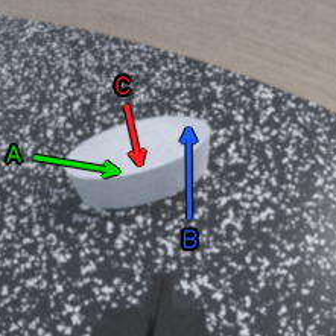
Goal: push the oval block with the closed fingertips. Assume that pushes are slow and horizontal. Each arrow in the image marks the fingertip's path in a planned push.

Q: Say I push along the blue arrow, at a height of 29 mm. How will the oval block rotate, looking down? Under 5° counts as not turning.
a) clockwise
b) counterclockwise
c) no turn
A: b
